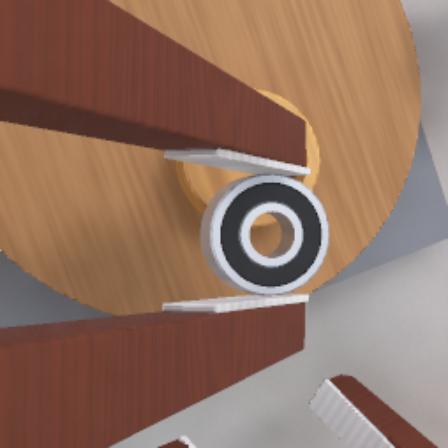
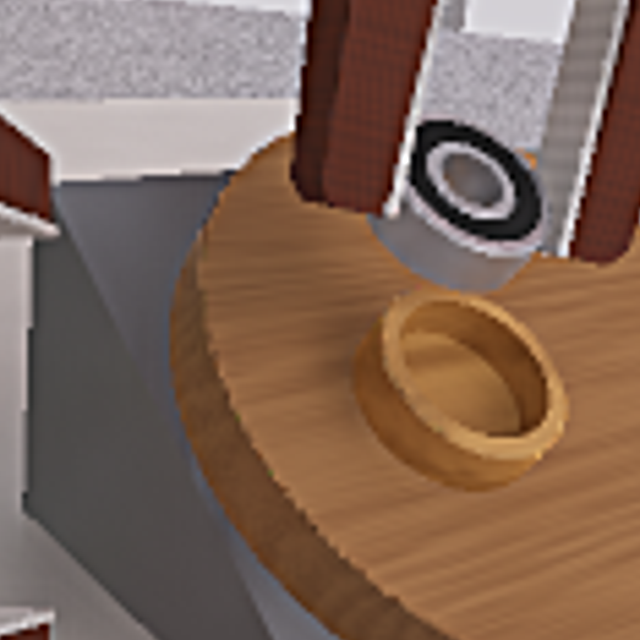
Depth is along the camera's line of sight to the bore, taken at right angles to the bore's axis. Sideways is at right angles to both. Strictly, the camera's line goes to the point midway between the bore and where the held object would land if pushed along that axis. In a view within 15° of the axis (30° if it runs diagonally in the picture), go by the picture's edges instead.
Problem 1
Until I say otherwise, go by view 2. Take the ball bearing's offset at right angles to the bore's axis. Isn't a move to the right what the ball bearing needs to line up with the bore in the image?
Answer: Yes
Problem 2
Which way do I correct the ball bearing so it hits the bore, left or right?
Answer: right
